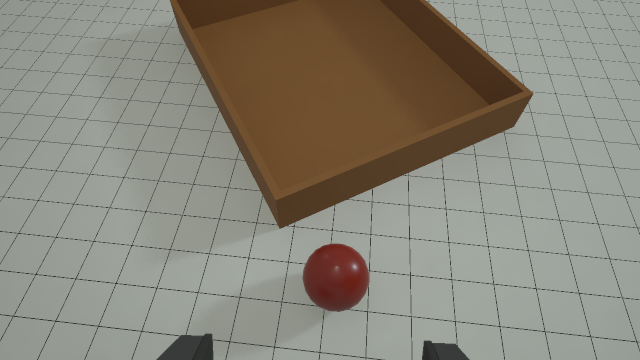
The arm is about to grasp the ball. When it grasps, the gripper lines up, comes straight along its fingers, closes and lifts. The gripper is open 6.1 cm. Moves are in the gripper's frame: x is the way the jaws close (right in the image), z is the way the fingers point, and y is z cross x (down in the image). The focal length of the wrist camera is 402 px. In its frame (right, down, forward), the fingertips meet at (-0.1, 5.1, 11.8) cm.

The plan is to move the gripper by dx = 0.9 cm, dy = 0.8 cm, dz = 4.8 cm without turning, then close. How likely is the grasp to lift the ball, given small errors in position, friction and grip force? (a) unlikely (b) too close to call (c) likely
a
